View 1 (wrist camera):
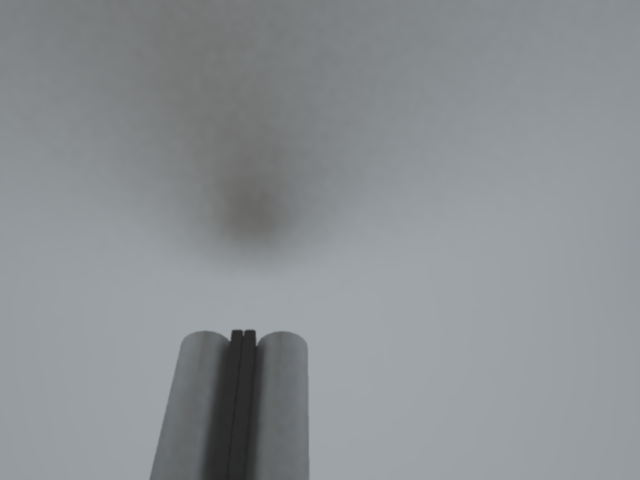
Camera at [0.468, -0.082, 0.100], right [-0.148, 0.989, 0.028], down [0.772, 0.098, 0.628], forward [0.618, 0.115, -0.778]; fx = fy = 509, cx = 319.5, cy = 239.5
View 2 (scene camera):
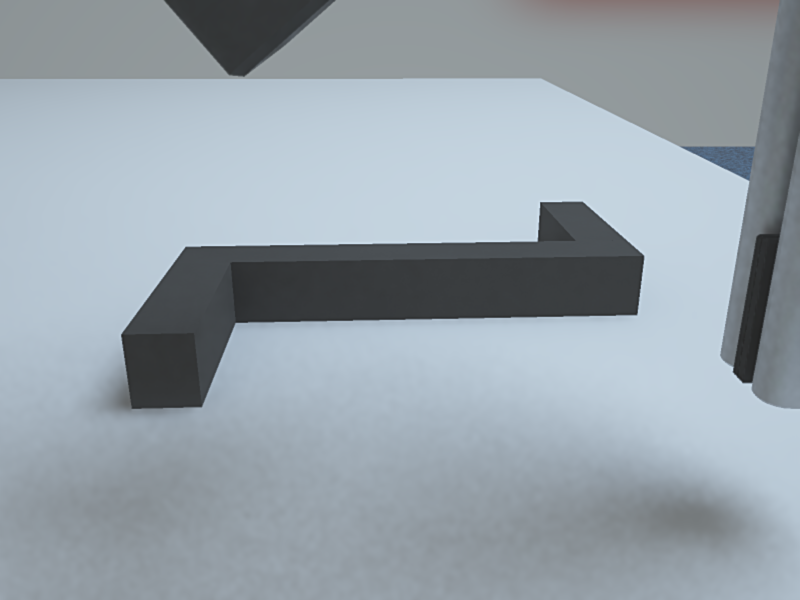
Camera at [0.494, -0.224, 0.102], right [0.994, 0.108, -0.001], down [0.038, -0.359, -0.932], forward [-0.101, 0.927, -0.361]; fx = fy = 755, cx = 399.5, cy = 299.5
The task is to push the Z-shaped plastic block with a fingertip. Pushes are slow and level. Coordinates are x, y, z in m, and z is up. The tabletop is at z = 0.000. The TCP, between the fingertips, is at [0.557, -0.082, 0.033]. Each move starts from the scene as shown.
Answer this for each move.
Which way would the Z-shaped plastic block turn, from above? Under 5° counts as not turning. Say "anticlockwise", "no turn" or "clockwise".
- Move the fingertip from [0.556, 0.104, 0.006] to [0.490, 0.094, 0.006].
anticlockwise
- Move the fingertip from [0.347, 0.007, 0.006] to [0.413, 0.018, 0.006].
no turn
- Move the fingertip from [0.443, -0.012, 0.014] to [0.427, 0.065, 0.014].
clockwise
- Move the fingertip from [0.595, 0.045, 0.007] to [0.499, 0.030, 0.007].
no turn
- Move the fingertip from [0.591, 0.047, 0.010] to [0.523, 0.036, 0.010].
no turn
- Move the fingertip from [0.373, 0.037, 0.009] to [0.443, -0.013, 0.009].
anticlockwise
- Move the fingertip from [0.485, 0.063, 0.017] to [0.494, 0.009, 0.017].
clockwise
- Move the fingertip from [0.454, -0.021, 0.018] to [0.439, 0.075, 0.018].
clockwise
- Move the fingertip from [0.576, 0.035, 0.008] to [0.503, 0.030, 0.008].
no turn
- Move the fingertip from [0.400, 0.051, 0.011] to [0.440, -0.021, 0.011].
anticlockwise
